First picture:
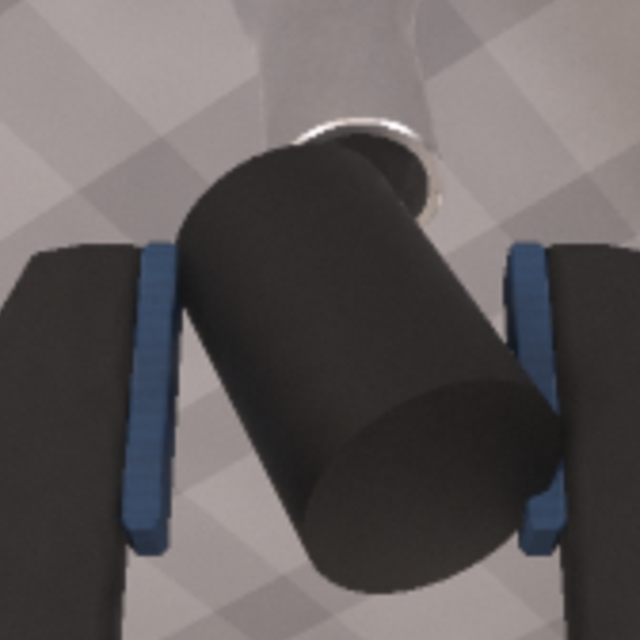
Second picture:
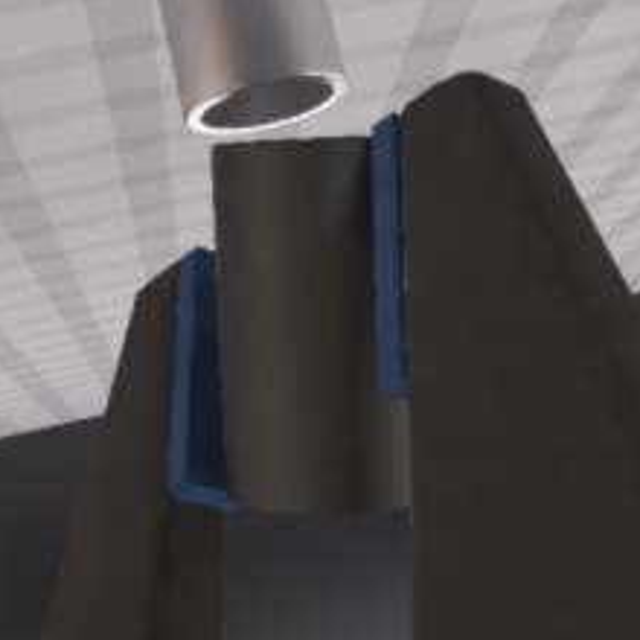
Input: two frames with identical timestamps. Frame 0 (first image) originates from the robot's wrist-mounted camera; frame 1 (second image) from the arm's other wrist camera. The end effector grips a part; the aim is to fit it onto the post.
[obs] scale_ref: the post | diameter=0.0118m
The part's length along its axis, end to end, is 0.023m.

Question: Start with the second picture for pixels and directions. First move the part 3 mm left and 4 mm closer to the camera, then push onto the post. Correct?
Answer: No. That move goes the wrong way. Tilt the part's back end 11° right and 14° closer to the camera, pivoting on its leading end. Shift the part 3 mm left and 4 mm farther from the camera. Then slide it straight on.

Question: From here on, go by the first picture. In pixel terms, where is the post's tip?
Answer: (356, 192)

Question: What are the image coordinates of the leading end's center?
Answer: (283, 240)

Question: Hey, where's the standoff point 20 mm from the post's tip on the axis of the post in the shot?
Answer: (389, 413)

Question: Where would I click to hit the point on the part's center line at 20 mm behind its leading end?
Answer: (413, 454)

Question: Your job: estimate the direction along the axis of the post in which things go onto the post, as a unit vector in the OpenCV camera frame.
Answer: [-0.09, -0.59, 0.80]

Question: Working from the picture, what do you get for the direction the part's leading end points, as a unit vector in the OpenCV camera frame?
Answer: [-0.38, -0.53, 0.76]

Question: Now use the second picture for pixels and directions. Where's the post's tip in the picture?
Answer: (267, 105)

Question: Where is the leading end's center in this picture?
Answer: (324, 138)

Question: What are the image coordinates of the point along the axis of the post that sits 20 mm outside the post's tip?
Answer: (333, 389)

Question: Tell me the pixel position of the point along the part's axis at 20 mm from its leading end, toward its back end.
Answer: (338, 442)

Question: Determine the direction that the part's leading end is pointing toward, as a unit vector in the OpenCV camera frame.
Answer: [-0.05, -1.00, 0.05]

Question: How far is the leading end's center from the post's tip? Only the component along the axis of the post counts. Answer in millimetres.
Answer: 4 mm

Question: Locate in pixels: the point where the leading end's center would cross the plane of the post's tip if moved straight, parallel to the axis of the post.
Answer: (309, 78)

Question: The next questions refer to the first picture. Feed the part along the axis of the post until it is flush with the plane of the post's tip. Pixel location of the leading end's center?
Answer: (280, 199)
